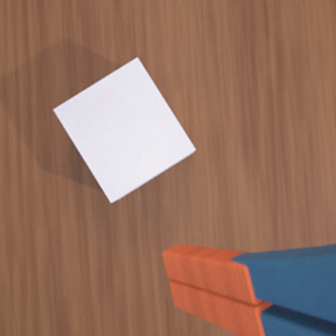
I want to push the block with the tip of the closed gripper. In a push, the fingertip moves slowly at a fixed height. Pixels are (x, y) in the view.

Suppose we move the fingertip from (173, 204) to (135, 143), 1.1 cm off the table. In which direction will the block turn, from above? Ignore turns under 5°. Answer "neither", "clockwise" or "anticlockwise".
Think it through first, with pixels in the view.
In the view, it goes mostly up.
The center of mass is at (128, 133).
The push's line passes through the center of mass.
Pushing up, through the center of mass, slides it with almost no turn.
Answer: neither
